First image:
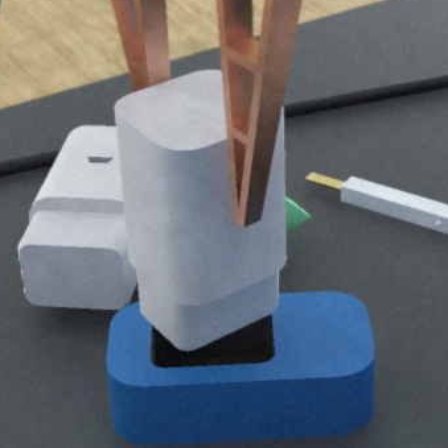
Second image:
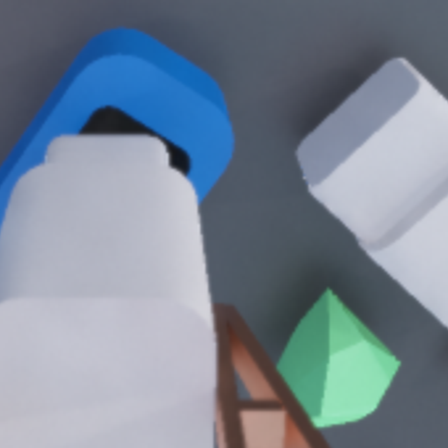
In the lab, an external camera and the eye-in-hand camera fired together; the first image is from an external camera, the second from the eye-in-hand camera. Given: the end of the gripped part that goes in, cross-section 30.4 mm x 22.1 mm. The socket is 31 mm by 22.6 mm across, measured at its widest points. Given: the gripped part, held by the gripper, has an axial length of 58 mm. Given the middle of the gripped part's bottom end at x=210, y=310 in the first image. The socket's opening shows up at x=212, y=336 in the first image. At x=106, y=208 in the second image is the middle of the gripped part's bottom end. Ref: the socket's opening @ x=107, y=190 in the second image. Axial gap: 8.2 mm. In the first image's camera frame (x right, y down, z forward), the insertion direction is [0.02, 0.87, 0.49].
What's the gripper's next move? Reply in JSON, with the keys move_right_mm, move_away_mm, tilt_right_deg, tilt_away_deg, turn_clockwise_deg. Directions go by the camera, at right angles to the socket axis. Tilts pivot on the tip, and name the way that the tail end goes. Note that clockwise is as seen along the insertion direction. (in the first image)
{"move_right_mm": 0.2, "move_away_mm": -0.1, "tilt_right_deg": 0, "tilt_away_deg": 0, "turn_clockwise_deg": 33}
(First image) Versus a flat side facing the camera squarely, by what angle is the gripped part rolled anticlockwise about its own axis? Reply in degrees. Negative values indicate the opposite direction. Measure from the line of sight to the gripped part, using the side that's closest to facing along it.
+32
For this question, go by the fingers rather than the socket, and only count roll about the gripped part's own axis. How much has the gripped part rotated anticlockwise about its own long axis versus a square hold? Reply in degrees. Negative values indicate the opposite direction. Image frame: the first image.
0
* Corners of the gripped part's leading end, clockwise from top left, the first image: x=138, y=312, x=233, y=270, x=281, y=308, x=184, y=354
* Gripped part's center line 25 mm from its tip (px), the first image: x=205, y=227
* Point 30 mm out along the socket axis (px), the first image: x=206, y=238
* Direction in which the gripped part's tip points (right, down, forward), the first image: [0.02, 0.87, 0.49]
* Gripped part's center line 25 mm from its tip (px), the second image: x=101, y=277
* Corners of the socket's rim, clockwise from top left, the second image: x=102, y=98, x=199, y=159, x=111, y=277, x=16, y=220
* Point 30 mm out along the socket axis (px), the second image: x=101, y=268
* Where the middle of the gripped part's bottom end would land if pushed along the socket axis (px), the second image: x=108, y=189
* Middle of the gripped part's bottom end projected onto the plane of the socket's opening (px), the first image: x=211, y=336
